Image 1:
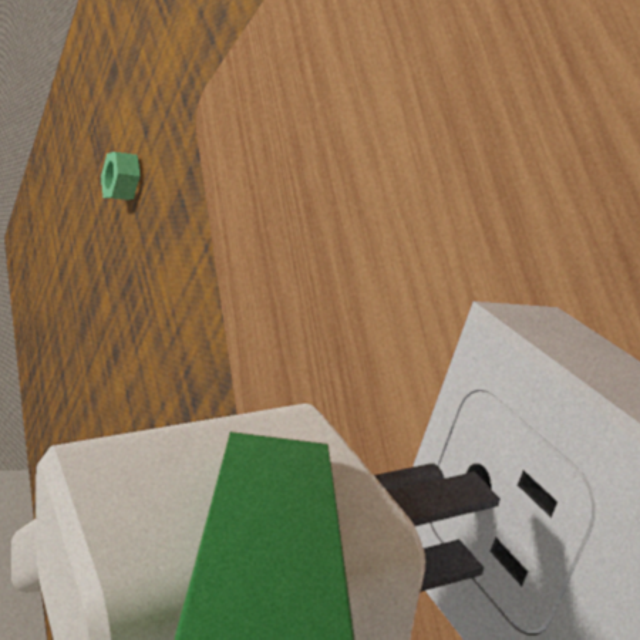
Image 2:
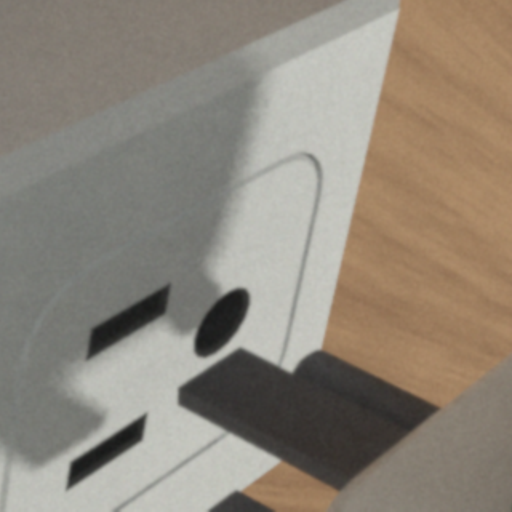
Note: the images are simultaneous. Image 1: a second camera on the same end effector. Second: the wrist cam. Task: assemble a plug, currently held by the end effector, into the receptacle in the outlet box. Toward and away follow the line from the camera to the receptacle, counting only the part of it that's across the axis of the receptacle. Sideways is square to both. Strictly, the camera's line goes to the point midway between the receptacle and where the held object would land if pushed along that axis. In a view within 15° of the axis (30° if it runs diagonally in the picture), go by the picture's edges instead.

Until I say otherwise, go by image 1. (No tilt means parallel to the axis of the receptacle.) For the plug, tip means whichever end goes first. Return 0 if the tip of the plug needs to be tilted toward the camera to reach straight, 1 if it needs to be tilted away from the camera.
1
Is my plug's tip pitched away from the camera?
No.
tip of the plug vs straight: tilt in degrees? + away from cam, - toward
-7.0°
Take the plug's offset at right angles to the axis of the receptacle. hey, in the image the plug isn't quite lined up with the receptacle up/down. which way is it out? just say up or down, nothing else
up
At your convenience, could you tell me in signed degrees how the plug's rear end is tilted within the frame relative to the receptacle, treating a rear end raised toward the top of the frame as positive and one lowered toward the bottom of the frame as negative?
-7.7°
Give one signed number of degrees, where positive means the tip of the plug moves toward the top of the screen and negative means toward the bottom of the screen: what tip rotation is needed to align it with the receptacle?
-7.7
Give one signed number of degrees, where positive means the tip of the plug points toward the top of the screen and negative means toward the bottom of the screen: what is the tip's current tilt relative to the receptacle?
7.7
